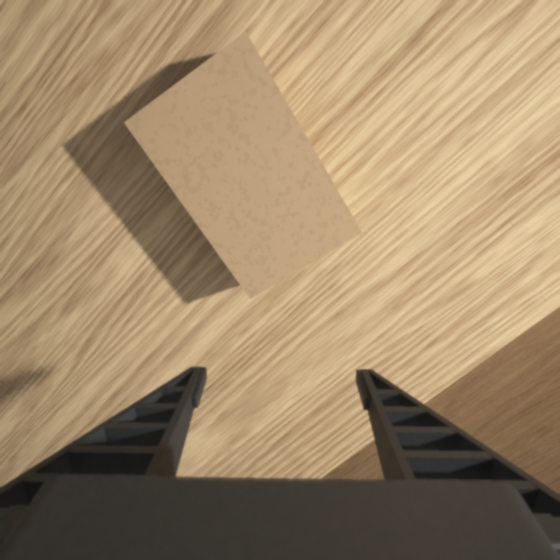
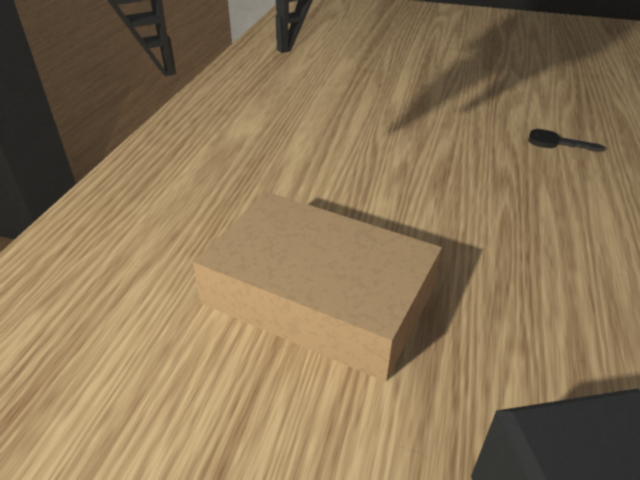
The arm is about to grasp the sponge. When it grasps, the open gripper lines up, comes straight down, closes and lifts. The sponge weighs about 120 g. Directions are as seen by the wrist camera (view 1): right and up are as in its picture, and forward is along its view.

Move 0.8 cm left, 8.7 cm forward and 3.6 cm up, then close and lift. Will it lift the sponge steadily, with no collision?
No

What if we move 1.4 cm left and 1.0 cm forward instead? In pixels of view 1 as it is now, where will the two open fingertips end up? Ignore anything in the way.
(170, 365) and (307, 367)

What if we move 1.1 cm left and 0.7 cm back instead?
(162, 378) and (320, 380)

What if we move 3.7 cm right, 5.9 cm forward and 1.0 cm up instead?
(312, 321) and (412, 322)
